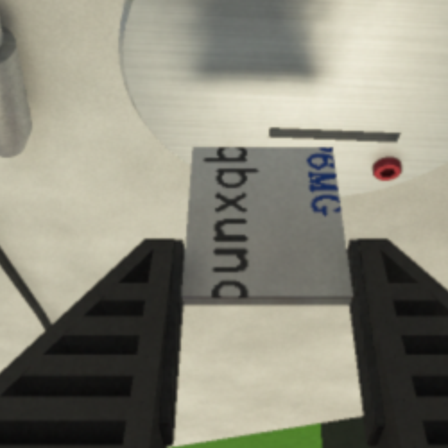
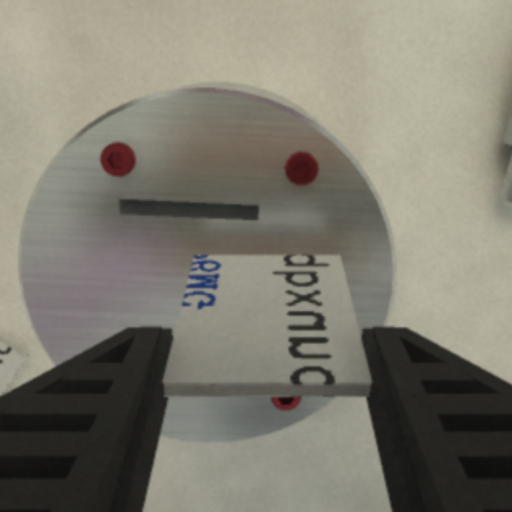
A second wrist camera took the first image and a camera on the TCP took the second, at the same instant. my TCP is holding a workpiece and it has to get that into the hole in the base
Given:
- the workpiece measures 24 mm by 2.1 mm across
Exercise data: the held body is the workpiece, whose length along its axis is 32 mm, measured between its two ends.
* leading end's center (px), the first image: (262, 150)
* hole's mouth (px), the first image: (334, 135)
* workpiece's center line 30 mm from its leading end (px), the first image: (266, 290)
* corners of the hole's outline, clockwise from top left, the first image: (269, 127), (401, 132), (397, 142), (268, 137)
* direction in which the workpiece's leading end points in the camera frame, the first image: [0.00, -0.78, 0.62]
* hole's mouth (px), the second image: (189, 209)
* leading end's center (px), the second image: (267, 260)
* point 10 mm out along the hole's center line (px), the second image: (181, 224)
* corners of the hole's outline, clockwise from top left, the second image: (119, 198), (259, 205), (258, 220), (119, 214)
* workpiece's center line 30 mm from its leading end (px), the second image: (267, 379)
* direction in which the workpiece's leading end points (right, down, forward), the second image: [0.00, -0.44, 0.90]
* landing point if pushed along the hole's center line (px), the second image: (266, 243)
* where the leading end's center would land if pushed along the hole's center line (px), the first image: (262, 110)
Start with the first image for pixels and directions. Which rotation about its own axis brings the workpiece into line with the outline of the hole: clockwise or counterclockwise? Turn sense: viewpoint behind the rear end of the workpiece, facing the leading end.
clockwise
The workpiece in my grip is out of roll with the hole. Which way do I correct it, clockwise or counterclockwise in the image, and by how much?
Clockwise, by 3°.
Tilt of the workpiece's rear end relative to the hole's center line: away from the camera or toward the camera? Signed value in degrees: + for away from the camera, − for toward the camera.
-9
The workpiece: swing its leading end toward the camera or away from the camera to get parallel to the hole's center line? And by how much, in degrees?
toward, 9°
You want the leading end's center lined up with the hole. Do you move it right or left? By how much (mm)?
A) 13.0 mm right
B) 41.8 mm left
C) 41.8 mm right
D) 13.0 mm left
A
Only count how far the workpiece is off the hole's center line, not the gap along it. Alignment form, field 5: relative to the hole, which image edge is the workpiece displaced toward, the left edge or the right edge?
Left edge
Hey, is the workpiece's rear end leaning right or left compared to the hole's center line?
right
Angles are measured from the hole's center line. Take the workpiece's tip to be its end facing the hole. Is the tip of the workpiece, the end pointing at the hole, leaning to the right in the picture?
No
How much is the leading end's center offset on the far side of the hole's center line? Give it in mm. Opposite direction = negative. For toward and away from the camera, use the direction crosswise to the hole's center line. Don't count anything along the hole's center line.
-7.8
